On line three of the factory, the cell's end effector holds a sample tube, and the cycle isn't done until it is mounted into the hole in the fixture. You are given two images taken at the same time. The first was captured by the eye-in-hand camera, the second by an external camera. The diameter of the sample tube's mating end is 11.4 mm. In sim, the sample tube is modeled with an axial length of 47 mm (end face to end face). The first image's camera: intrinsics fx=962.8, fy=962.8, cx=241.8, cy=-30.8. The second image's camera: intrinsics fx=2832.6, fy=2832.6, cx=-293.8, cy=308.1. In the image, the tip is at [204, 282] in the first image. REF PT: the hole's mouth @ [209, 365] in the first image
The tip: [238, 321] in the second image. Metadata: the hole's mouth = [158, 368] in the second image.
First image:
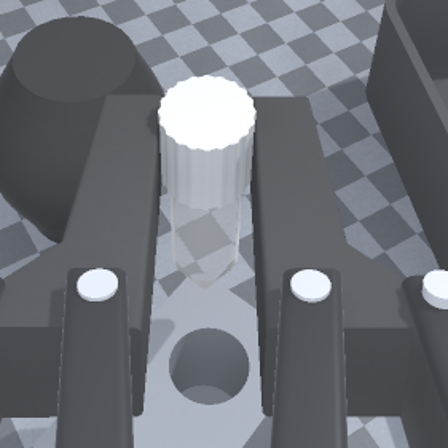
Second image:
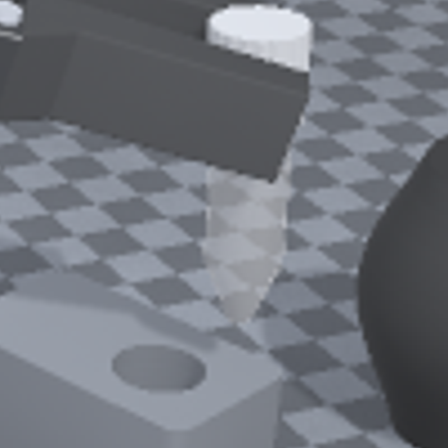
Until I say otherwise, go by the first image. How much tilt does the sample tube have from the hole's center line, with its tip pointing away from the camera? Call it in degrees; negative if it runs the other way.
+3
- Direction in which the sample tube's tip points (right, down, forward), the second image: [0.02, 0.89, 0.45]
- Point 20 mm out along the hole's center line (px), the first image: [215, 301]
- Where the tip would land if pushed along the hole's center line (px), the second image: [232, 370]
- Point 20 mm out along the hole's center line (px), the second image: [171, 250]
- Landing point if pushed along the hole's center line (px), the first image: [202, 308]
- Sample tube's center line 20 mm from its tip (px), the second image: [247, 197]
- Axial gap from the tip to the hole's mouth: 8.4 mm

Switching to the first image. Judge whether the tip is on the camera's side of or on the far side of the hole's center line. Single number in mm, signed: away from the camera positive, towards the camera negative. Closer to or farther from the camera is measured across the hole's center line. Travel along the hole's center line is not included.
+10.8

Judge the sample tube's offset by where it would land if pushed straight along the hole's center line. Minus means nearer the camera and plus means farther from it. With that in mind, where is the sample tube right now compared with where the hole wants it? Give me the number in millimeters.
+10.8 mm

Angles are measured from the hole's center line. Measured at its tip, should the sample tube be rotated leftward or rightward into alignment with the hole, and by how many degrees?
Leftward, 2°

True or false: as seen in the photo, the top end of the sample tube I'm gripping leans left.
True

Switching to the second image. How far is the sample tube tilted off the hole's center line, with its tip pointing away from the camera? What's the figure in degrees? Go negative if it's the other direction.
-2

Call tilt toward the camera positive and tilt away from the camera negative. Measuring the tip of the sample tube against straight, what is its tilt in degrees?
+2°
